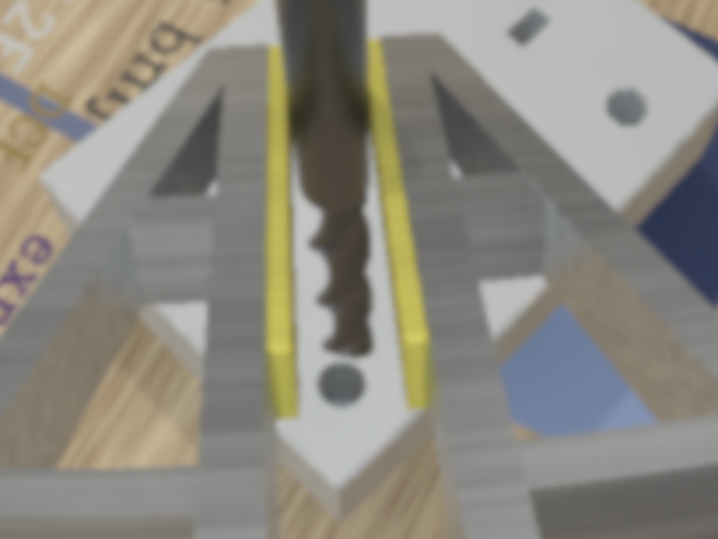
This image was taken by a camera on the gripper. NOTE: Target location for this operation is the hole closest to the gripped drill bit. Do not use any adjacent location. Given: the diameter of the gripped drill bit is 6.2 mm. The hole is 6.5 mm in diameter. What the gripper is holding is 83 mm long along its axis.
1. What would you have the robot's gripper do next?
Move the gripped drill bit 0.9 mm to the left and 0.7 mm toward the top of the picture. Then push it straight in.
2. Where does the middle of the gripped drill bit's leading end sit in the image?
[347, 346]
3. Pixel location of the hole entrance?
[341, 384]
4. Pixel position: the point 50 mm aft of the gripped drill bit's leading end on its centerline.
[332, 158]
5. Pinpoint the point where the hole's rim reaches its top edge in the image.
[342, 361]
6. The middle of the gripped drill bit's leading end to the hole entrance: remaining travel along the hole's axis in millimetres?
Unclear from nearly end-on: about 18 to 36 mm. A side view would settle it.
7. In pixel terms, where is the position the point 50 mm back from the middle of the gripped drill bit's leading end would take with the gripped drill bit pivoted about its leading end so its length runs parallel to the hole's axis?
[345, 171]
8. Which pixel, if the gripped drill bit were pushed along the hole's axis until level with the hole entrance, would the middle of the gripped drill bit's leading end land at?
[348, 389]
